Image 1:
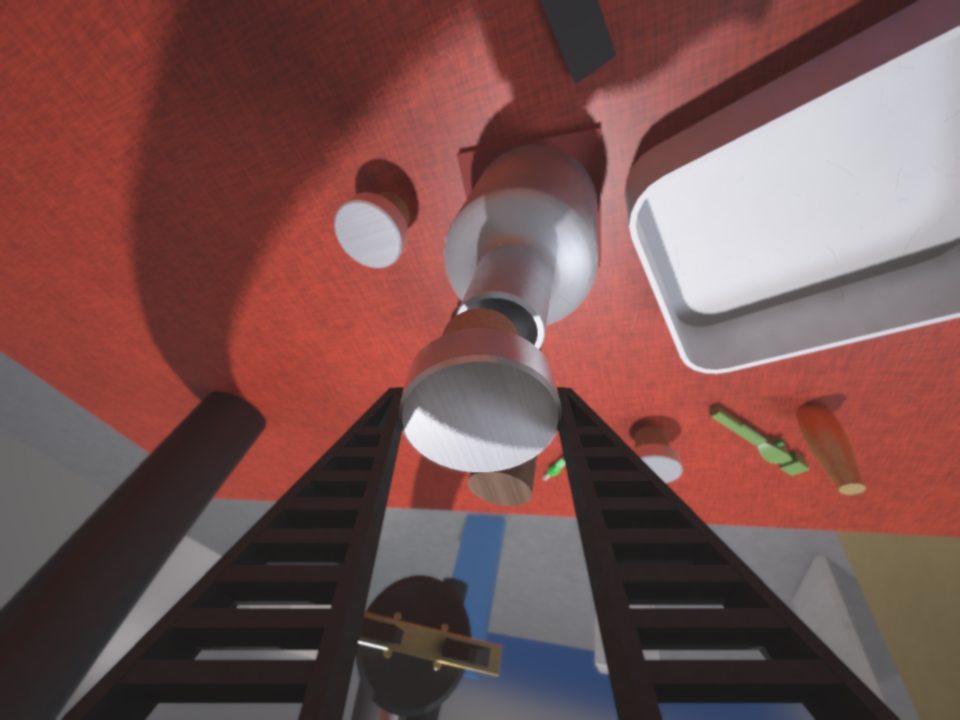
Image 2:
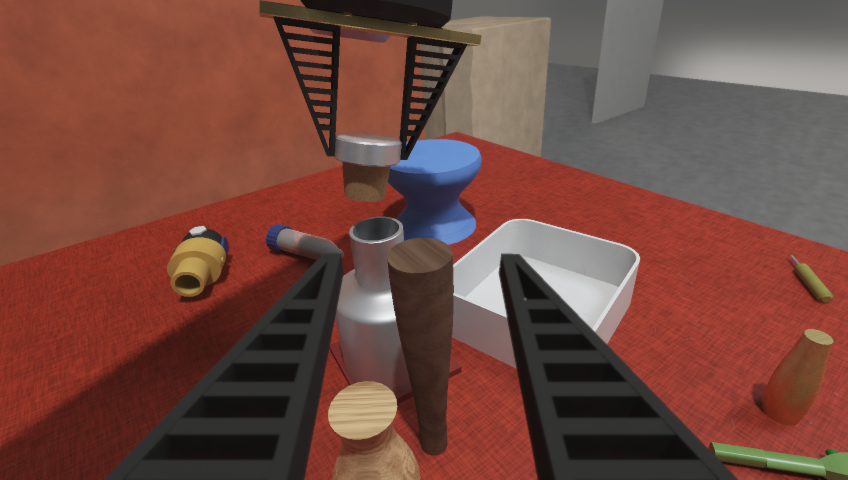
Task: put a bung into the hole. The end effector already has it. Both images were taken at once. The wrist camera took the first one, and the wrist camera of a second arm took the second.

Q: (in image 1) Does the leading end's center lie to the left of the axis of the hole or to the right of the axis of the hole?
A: Left
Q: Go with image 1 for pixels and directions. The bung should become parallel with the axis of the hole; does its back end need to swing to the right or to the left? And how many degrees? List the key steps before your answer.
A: Leading end at (480, 342)
30 mm back along its center line: (480, 408)
If it were straight, that would be at (455, 416)
The difference has a component of 21.3 px to the right
At about 3.92 px/mm, that's 21.3 / 3.92 = 5.4 mm
Its back end leans asin(5.4 / 30) = 10° that way, so its leading end points to the left
Answer: Left, 10°
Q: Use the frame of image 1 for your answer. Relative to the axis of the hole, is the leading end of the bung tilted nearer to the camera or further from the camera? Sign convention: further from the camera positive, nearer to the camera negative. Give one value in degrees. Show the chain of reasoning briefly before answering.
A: Leading end at (480, 342)
30 mm back along its center line: (480, 408)
If it were straight, that would be at (455, 416)
The difference has a component of 11.6 px nearer to the camera
At about 2.4 px/mm, that's 11.6 / 2.4 = 4.8 mm
Its back end leans asin(4.8 / 30) = 9° that way, so its leading end points further from the camera
Answer: 9
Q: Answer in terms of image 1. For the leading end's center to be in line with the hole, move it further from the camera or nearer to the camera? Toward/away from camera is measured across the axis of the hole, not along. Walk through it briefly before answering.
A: Image 1: leading end at (480, 342), hole at (498, 330)
Image 2: leading end at (364, 196), hole at (375, 228)
Let g be the gap along the axis, d the offset away from image 1's camera, and s the offset to the right in image 1
s ≈ -4.9 mm
In image 1 it looks 5.1 mm out along the axis: 0.64 g + 0.77 d + 0.02 s = 5.1
In image 2 it looks 20.5 mm out along the axis: 0.88 g - 0.48 d - 0.03 s = 20.5
Solving: g = 18.4 mm, d = -8.6 mm
Answer: Further
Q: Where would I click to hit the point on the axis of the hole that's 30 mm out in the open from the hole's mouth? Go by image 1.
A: (481, 390)
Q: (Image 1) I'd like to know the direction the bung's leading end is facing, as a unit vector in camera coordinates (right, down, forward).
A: [0.00, -0.61, 0.79]
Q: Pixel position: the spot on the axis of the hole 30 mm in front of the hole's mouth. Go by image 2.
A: (370, 183)
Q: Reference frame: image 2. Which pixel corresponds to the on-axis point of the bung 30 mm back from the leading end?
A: (367, 146)
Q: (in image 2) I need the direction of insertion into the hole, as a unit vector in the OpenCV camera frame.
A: [0.06, 0.87, 0.49]
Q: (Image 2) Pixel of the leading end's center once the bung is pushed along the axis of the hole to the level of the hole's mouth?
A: (368, 222)
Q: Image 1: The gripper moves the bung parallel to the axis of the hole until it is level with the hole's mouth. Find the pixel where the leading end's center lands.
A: (491, 308)
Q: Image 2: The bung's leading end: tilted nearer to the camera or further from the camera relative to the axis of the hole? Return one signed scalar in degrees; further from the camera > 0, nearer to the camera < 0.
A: -9
